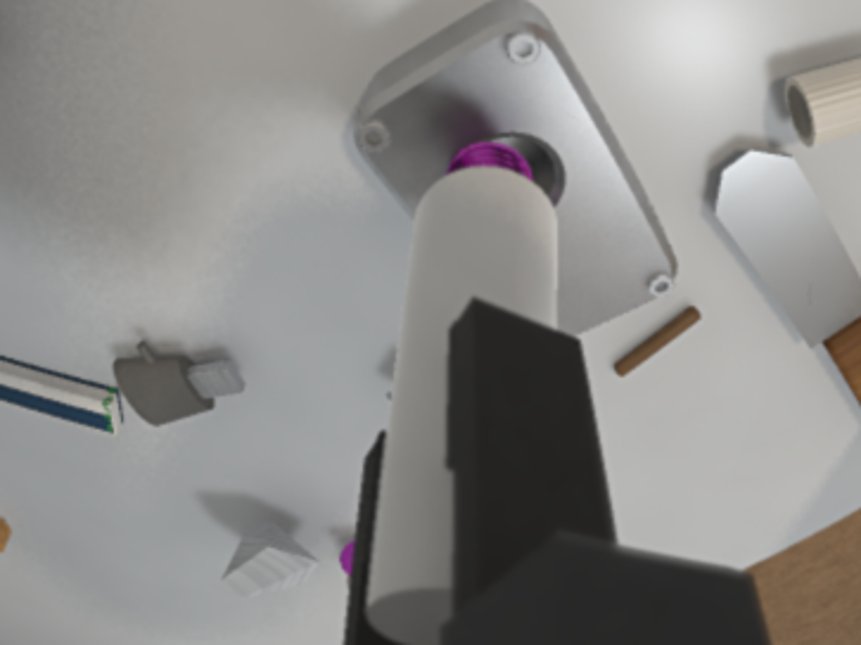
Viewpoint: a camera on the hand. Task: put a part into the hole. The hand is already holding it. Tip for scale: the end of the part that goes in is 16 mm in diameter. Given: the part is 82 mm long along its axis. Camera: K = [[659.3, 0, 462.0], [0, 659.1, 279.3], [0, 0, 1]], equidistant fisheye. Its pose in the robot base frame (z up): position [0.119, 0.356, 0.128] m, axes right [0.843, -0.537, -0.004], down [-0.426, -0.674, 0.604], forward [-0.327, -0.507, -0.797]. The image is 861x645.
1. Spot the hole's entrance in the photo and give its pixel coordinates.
[512, 181]

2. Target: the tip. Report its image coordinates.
[489, 178]

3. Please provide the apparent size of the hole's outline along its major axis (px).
89 px

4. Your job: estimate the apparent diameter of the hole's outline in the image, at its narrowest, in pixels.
78 px

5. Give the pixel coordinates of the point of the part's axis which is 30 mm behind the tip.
[482, 277]

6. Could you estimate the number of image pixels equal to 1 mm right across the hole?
5.3

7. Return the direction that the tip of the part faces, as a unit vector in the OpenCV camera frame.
[0.07, -0.60, 0.80]

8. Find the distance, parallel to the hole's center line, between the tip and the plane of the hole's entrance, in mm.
2.5 mm

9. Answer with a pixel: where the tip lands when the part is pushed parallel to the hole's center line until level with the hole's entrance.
[489, 172]

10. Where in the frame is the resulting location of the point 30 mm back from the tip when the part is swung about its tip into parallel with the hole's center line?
[495, 277]

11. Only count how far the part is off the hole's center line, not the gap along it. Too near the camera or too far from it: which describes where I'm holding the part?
Too near the camera.

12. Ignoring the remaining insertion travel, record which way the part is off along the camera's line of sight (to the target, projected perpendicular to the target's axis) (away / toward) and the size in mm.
Toward, 2.4 mm

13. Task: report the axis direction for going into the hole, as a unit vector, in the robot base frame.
[0.00, 0.00, -1.00]

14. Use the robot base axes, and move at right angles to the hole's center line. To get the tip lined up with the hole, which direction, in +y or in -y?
-y

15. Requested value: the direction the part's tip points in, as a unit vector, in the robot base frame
[0.06, -0.04, -1.00]

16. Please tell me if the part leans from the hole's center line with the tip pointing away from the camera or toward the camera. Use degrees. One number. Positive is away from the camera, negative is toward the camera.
0.4

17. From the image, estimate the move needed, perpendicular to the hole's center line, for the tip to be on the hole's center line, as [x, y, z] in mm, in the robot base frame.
[2.6, -3.9, 0.0]

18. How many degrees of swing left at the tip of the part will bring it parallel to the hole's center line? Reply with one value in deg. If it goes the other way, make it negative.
3.8
